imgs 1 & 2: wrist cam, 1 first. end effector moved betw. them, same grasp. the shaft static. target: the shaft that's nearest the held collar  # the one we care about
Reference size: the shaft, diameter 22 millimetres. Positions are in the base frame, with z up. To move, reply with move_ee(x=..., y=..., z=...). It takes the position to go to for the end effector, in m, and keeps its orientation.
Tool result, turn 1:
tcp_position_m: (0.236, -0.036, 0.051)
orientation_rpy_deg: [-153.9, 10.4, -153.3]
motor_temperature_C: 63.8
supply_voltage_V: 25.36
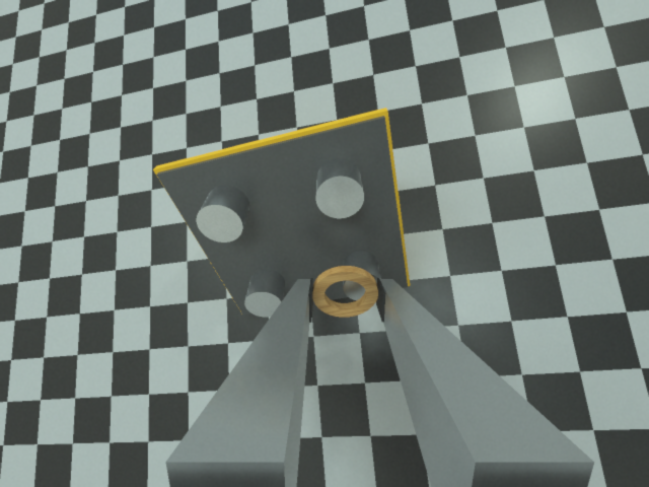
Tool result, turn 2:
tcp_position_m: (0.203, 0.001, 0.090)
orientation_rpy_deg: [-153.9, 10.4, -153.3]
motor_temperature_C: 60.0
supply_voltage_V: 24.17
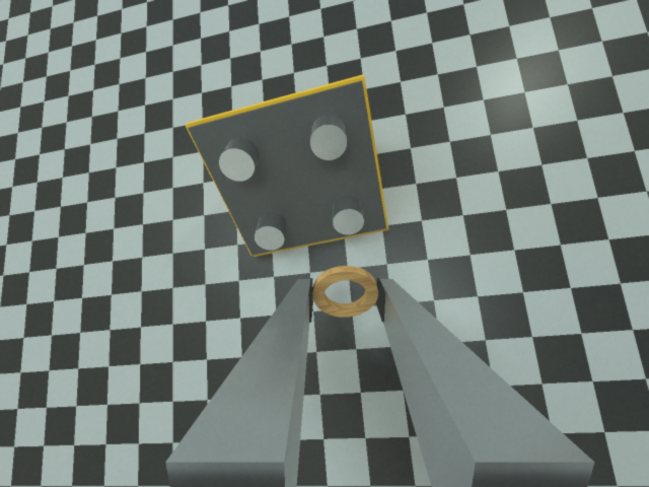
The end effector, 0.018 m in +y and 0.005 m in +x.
move_ee(x=0.208, y=0.019, z=0.090)
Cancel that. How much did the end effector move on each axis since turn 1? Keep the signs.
(-0.033, 0.037, 0.039)
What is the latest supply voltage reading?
24.17 V
